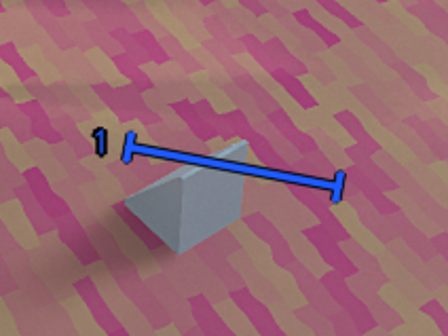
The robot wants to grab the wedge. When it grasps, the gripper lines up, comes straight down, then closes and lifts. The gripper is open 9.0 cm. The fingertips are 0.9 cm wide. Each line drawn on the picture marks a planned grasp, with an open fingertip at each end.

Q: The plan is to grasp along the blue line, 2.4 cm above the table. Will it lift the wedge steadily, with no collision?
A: No.
